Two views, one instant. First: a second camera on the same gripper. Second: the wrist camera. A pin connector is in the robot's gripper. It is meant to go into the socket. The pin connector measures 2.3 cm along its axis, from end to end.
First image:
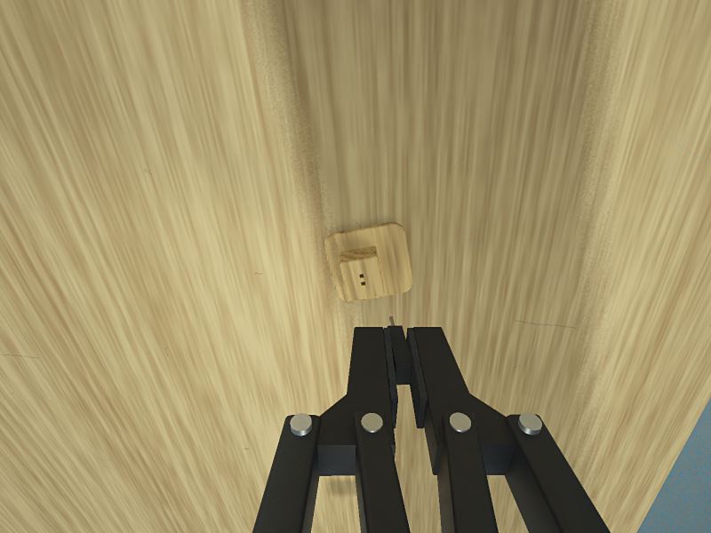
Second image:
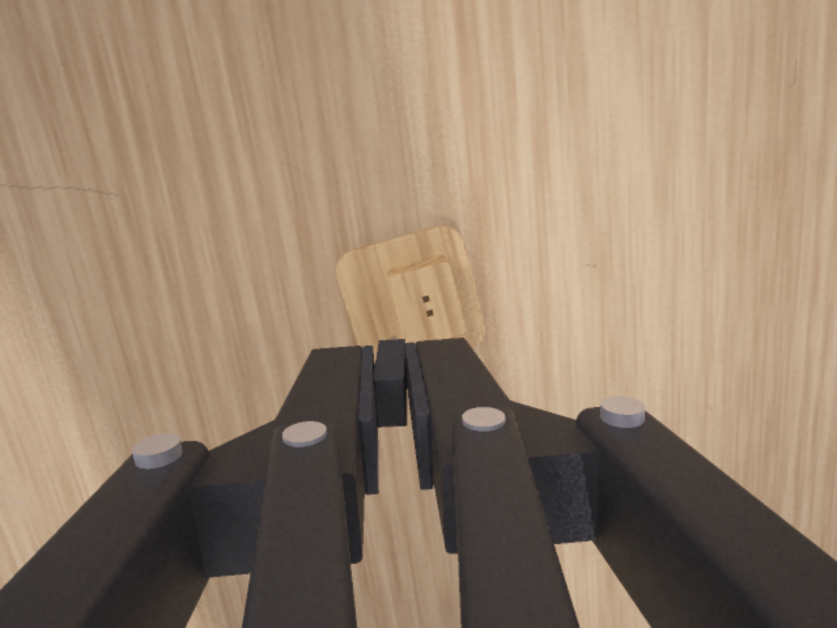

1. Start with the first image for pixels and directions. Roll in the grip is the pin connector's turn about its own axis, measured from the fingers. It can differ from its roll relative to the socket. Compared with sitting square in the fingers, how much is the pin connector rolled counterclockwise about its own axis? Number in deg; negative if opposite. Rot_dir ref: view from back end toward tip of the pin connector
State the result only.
0
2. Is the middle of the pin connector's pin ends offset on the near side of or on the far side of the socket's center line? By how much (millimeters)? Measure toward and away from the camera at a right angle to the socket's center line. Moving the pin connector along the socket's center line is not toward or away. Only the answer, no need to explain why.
0.9 mm to the far side
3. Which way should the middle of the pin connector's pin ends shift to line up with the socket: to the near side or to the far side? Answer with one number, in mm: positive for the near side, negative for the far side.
0.9
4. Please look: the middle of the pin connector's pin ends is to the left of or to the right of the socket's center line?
Right
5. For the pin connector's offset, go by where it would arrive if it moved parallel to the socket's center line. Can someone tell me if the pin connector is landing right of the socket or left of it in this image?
It's landing right of it.
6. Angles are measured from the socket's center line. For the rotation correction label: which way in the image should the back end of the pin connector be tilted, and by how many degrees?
Left, 4°
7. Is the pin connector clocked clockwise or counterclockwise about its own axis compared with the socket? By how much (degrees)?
12° clockwise
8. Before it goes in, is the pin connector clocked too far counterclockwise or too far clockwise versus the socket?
clockwise
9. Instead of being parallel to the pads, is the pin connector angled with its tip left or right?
Left
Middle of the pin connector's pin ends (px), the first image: (390, 322)
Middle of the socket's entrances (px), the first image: (362, 280)
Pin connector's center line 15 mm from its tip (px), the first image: (398, 353)
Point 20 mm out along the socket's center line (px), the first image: (363, 311)
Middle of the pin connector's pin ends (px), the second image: (394, 347)
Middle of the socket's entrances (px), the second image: (428, 306)
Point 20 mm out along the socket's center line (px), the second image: (437, 334)
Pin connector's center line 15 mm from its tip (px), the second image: (391, 380)
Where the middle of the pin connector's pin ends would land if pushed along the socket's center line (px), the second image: (390, 309)
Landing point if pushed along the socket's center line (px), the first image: (384, 280)
